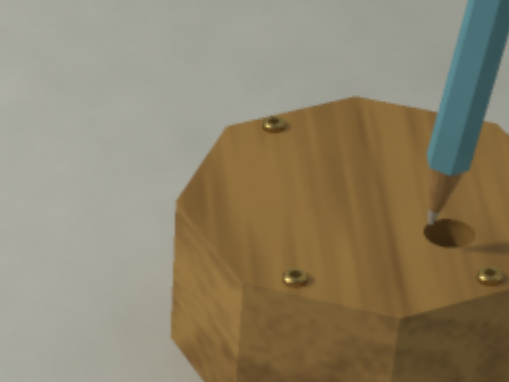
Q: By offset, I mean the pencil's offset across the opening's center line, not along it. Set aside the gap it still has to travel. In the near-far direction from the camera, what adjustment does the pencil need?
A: Move it farther from the camera.

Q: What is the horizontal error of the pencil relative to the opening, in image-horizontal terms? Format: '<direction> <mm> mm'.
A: left 4.3 mm

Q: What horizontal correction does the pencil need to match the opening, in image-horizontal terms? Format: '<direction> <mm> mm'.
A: right 4.3 mm

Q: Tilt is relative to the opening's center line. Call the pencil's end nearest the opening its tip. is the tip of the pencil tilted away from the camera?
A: yes

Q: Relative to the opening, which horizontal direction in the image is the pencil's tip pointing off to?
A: Left
